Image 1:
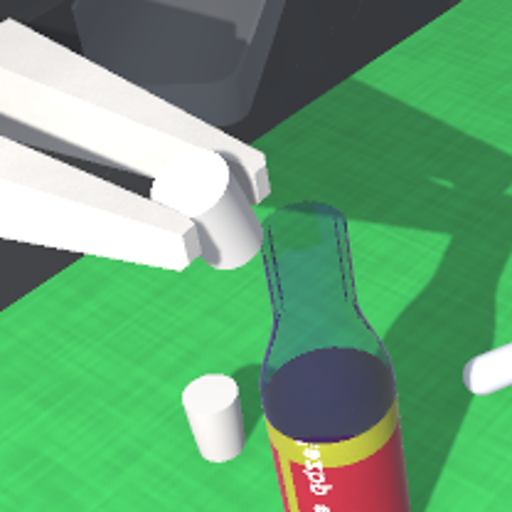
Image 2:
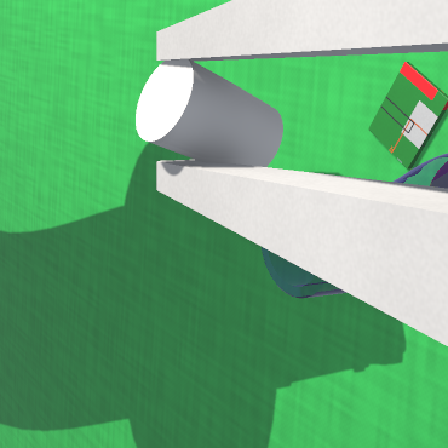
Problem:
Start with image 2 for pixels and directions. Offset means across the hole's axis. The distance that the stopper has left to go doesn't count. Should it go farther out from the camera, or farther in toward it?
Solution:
Farther out from the camera, 6 mm.
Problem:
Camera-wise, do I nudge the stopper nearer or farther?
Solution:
farther
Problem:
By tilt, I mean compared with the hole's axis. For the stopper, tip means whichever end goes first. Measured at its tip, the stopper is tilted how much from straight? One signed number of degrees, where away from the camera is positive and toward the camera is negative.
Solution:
+4°
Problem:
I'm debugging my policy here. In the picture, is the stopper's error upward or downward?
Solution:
Upward
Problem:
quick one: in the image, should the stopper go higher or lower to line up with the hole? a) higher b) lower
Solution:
b
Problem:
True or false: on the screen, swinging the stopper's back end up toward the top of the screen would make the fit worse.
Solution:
True
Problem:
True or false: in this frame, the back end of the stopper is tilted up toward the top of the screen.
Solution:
True
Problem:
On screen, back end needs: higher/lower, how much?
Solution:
Lower, 22°
